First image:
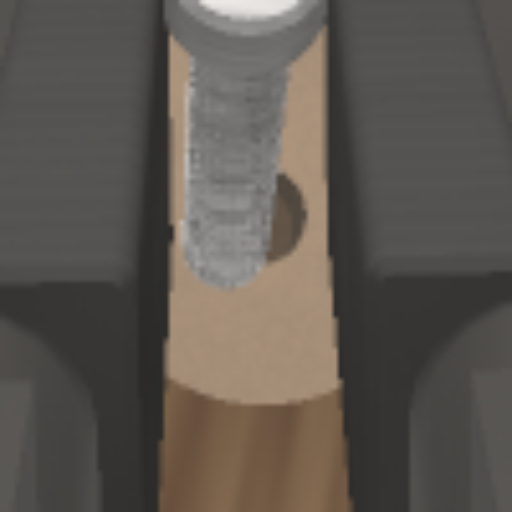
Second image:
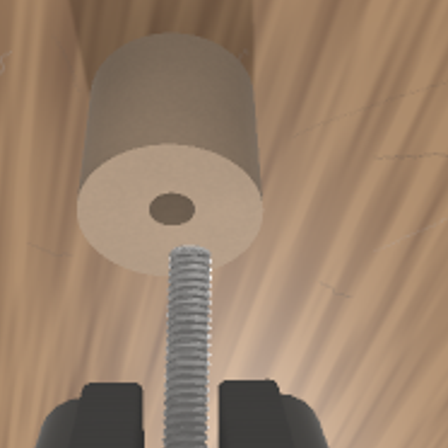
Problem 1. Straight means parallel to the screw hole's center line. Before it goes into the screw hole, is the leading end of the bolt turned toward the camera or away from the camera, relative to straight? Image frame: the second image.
toward
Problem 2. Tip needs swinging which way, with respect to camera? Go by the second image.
Away from the camera.
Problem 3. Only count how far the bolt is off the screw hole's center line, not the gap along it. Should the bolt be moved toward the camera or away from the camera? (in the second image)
away from the camera
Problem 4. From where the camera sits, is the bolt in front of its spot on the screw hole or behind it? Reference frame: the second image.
in front
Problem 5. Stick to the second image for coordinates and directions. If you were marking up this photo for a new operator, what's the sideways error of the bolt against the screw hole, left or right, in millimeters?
Right, 2.7 mm
